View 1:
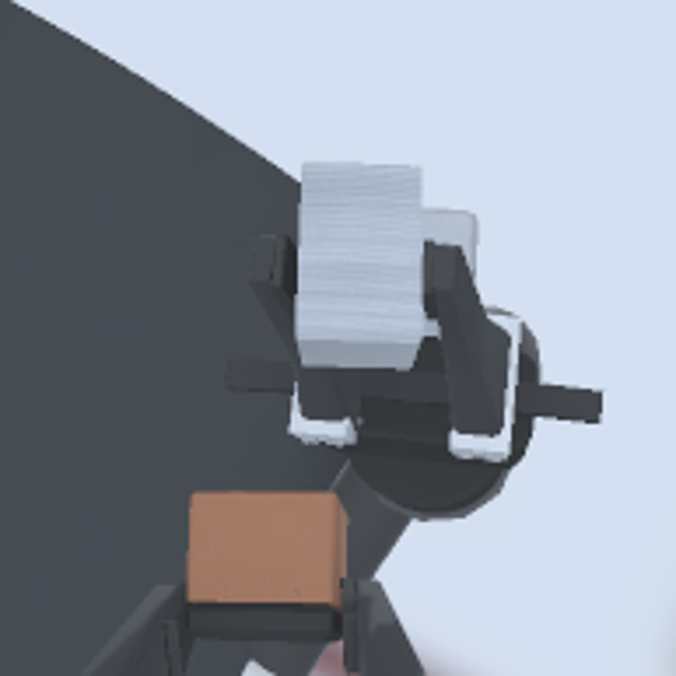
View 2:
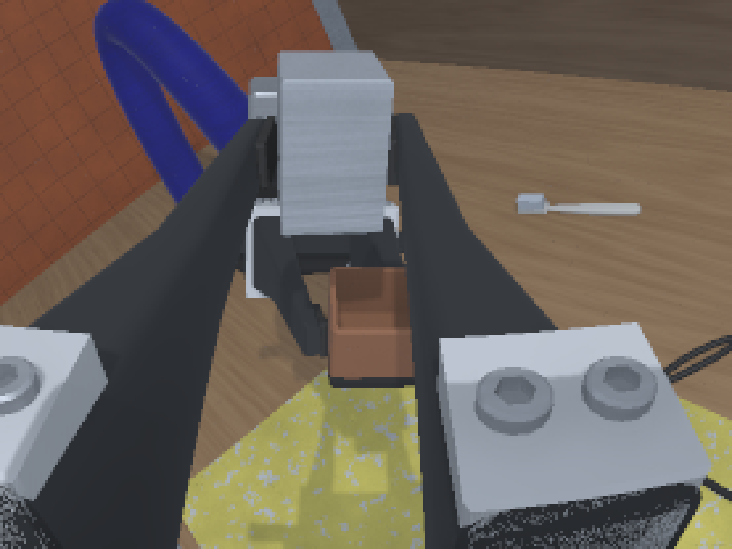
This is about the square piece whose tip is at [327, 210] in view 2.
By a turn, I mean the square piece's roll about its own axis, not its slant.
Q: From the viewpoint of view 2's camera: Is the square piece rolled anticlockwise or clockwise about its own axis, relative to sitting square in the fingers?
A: Anticlockwise
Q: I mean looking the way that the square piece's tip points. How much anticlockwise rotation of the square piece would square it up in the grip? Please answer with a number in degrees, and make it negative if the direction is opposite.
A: -9.6
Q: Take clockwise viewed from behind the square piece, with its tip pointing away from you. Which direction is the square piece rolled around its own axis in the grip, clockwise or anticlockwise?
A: Anticlockwise
